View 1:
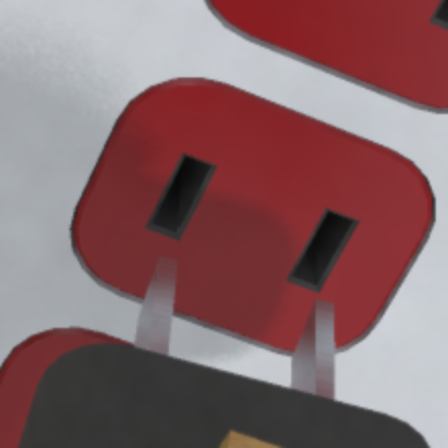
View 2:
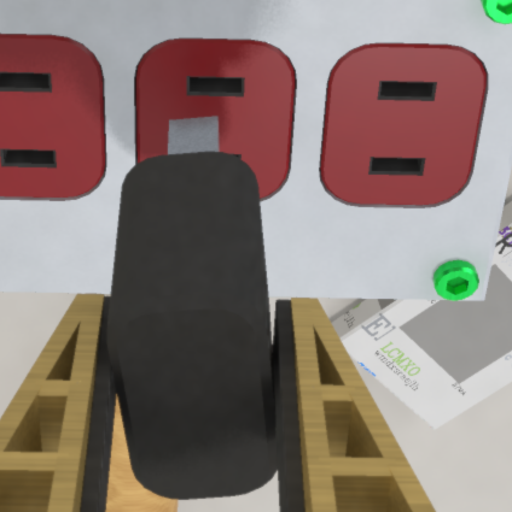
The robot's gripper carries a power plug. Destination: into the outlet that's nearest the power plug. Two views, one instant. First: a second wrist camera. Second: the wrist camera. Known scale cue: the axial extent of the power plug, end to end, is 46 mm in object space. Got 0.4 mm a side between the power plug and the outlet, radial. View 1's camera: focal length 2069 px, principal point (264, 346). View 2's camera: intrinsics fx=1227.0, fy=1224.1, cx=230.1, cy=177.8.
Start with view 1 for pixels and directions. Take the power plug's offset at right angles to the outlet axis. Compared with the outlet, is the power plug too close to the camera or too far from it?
Too far

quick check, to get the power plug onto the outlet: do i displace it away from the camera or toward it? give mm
toward the camera, 1.7 mm

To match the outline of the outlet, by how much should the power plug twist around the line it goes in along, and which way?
Clockwise, 7°.

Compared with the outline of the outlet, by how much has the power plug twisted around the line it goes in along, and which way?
Anticlockwise, 7°.

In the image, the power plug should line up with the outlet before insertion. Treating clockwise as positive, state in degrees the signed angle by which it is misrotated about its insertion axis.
-7°

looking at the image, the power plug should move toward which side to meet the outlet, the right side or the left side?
the right side

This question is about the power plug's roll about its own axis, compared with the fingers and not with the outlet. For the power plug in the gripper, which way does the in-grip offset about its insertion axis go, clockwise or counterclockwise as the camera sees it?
counterclockwise
